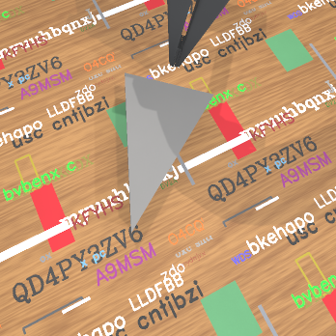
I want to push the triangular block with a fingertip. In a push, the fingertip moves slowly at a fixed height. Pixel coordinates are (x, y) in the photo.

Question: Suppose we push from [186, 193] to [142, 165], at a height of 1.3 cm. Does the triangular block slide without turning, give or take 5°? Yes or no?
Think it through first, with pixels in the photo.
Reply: In the photo, it goes mostly left.
The center of mass is at [154, 137].
The push's line passes below the center of mass.
Pushing left, below the center of mass, turns it clockwise.
Answer: No
